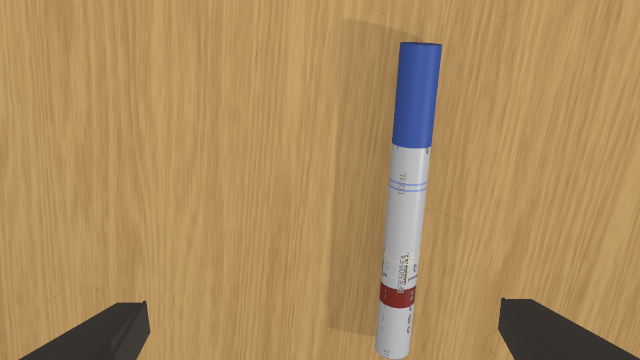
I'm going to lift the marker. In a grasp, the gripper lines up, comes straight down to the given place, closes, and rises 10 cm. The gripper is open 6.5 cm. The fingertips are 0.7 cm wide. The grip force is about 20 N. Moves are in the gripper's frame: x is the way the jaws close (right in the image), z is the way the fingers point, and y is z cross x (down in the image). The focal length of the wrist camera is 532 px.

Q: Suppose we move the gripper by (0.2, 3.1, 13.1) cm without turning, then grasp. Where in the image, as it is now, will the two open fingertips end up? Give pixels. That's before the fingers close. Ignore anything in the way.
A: (253, 208) and (401, 206)

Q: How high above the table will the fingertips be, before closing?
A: 0.4 cm

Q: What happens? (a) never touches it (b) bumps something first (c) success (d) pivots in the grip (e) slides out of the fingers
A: b
